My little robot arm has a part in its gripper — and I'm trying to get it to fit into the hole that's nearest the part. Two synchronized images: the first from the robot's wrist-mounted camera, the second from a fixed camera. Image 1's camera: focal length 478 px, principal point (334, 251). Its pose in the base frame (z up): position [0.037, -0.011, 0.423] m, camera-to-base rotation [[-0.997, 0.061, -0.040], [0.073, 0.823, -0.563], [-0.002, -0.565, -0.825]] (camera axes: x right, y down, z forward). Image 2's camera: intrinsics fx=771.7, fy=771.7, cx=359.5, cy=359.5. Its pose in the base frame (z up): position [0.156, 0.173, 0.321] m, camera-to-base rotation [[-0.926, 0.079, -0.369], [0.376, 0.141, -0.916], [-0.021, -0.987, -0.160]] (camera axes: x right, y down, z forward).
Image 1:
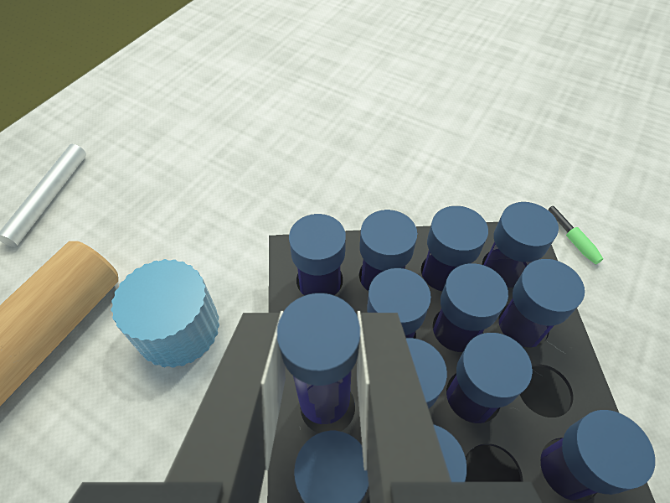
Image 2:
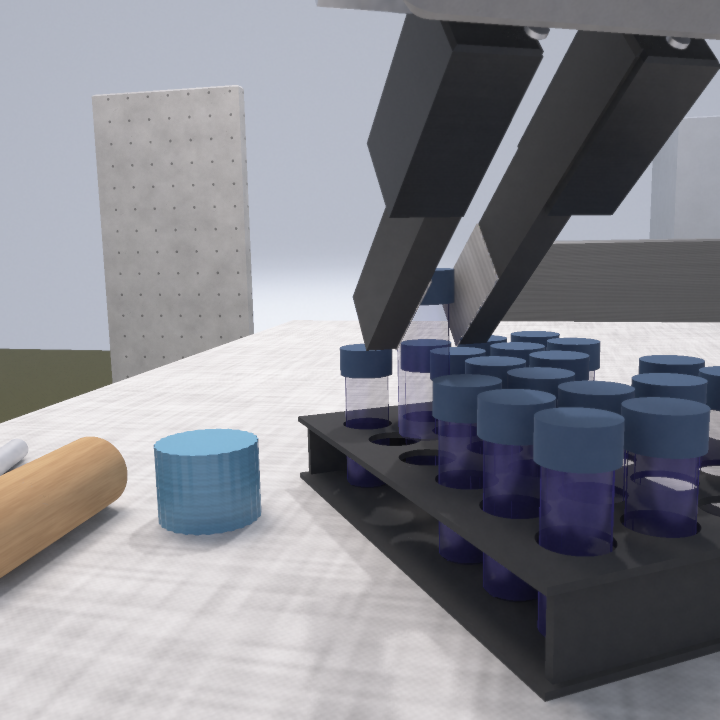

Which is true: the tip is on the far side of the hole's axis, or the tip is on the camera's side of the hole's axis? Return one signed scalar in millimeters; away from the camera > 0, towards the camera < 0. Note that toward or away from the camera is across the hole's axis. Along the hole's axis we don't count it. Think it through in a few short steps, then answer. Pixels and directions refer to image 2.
Image 2: tip at (424, 434), hole at (427, 457)
Image 1: tip at (324, 399), hole at (327, 406)
Let g be the gap along the axis, d the offset away from image 2's camera, and s the offset to the right in image 2
s ≈ -1.0 mm
In image 2 it looks 7.8 mm out along the axis: 0.96 g + 0.28 d = 7.8
In image 1 it looks 2.5 mm out along the axis: 0.28 g + 0.86 d - 0.42 s = 2.5
Solving: g = 8.2 mm, d = -0.3 mm
Answer: -0.3
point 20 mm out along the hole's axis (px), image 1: (327, 388)
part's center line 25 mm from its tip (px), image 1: (322, 374)
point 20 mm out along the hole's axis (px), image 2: (427, 401)
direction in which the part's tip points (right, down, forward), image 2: [0.03, 0.99, 0.16]
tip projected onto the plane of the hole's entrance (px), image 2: (424, 457)
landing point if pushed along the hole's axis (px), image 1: (325, 406)
